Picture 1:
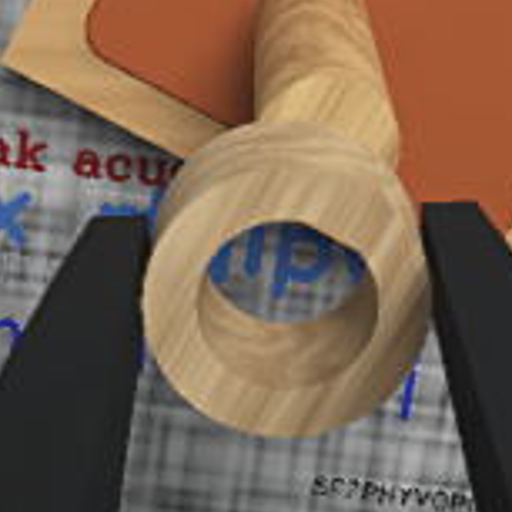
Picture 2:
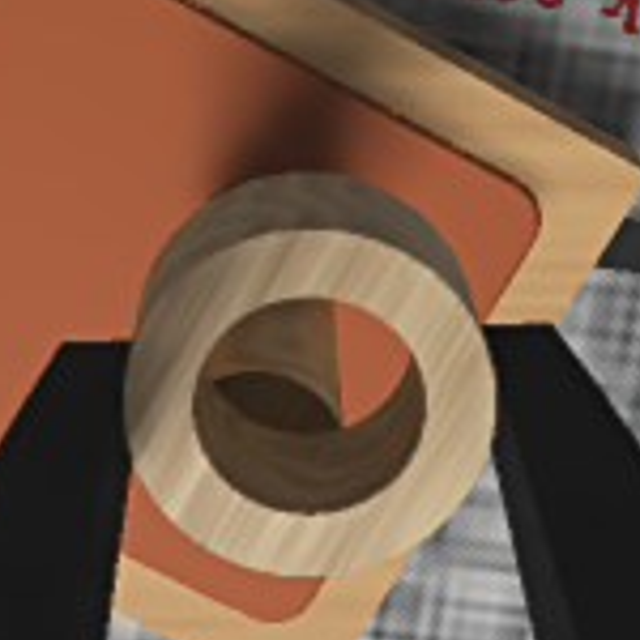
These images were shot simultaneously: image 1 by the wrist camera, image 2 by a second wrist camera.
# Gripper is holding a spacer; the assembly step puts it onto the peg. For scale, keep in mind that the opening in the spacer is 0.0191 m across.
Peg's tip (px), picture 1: (326, 147)
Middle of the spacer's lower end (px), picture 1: (285, 245)
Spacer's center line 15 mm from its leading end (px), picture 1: (287, 297)
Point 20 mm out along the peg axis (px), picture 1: (334, 207)
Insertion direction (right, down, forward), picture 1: [-0.02, -0.30, 0.95]
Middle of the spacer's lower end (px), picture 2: (306, 335)
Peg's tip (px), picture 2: (255, 456)
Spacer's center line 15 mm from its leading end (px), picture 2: (309, 397)
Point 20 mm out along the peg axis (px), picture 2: (252, 552)
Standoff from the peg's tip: 0 mm
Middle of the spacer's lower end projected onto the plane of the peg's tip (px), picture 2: (306, 334)
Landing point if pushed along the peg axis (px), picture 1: (285, 245)
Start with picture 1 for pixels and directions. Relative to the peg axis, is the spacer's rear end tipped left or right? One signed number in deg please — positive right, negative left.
0
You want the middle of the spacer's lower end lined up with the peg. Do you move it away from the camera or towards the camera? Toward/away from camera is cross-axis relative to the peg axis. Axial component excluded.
Towards
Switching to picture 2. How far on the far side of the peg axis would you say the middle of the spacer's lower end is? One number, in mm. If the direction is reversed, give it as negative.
-12
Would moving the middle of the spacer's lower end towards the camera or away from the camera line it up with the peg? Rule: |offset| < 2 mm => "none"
Away
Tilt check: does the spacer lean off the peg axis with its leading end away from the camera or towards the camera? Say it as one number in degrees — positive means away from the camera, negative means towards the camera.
0
